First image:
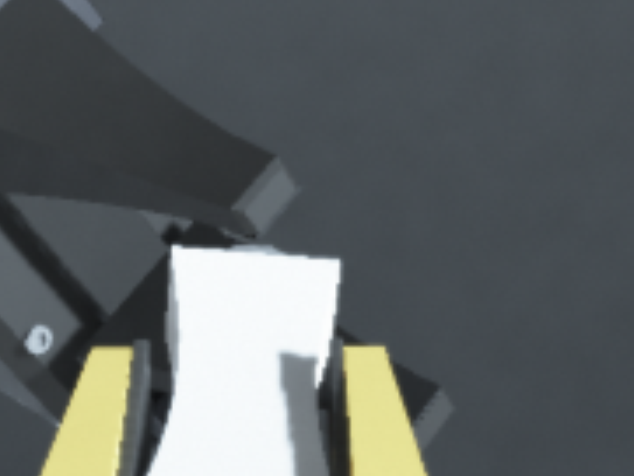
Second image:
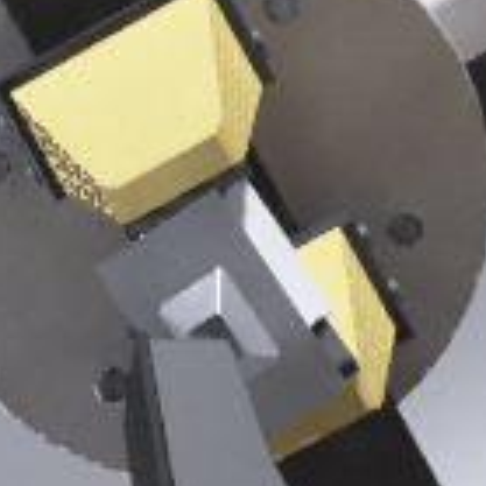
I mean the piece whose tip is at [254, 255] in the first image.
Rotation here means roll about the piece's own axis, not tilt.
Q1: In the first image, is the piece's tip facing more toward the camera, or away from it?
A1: away
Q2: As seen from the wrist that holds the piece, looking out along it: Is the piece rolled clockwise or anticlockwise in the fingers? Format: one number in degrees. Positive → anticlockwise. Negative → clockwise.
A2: -5
